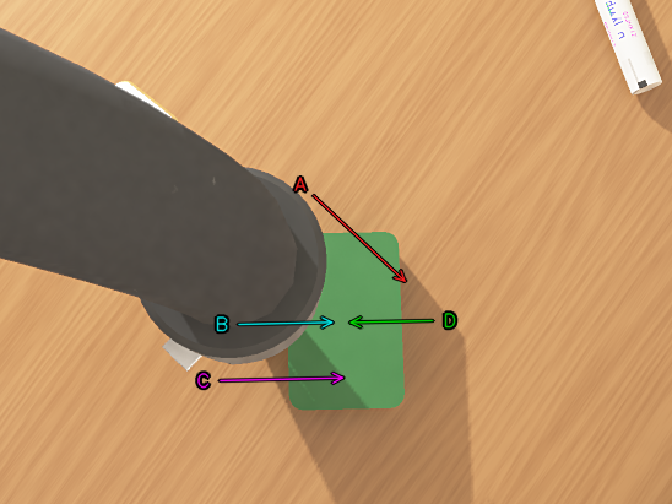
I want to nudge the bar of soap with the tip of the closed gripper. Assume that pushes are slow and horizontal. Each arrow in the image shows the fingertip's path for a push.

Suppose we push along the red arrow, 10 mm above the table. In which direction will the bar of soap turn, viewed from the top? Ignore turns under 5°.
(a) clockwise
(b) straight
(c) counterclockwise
a
